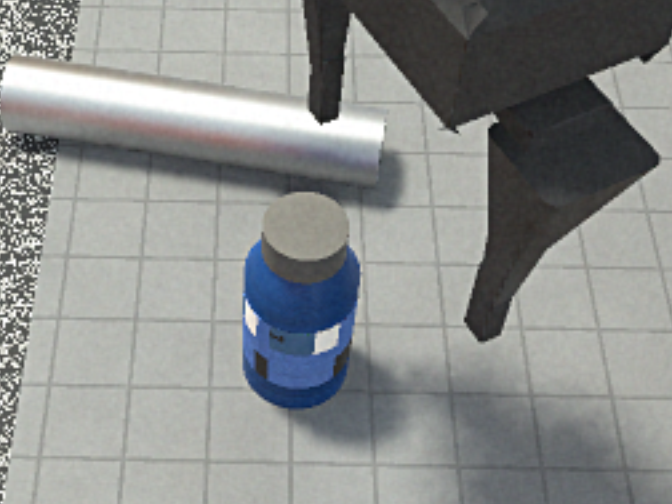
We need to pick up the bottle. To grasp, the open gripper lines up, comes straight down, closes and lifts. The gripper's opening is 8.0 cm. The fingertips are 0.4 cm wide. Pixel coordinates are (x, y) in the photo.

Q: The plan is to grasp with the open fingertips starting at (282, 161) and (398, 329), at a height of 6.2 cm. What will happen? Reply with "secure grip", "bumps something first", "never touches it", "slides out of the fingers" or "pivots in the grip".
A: slides out of the fingers
